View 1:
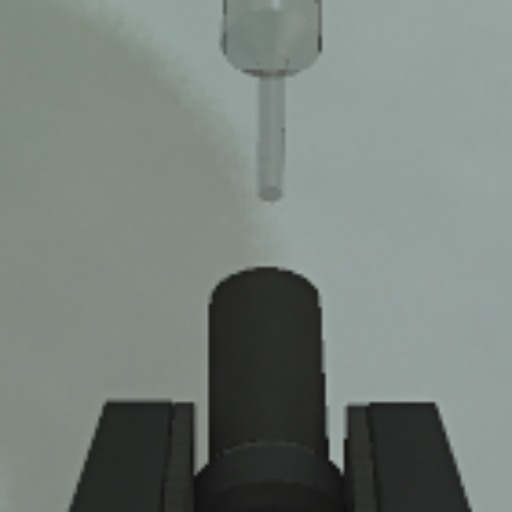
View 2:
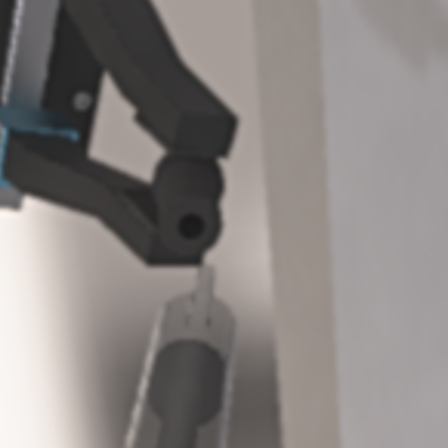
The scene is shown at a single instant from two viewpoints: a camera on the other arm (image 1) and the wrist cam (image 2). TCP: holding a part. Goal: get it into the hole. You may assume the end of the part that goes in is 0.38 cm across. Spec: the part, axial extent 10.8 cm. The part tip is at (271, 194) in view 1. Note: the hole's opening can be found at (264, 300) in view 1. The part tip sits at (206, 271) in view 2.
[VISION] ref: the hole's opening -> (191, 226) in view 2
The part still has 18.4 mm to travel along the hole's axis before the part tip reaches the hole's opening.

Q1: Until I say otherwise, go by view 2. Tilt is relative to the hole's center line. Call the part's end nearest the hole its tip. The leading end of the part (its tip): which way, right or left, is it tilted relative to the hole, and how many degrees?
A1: Right, 6°
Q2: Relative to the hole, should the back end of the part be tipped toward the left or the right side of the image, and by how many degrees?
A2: Toward the right side, 6 degrees
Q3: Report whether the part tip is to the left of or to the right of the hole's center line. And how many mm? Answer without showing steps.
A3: Right, 2.2 mm
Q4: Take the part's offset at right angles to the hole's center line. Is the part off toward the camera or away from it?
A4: away
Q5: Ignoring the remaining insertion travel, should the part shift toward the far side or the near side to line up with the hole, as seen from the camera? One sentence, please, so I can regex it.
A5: It should shift toward the near side.
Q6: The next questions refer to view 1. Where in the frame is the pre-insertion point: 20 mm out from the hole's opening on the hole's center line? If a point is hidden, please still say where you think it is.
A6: (261, 169)
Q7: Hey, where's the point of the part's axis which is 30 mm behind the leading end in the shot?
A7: (271, 13)
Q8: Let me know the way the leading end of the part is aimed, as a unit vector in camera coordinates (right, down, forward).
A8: [-0.02, 0.82, -0.58]
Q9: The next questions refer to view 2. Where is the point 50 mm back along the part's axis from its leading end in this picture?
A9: (183, 405)
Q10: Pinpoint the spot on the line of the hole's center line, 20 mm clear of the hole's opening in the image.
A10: (193, 266)
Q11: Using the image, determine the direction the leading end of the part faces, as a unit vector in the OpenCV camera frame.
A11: [0.10, -0.46, 0.88]
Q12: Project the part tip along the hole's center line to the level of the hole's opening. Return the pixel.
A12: (203, 234)
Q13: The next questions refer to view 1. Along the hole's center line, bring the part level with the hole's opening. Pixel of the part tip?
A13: (274, 315)
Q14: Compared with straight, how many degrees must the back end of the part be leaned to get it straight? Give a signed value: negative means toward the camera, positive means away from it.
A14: +6°
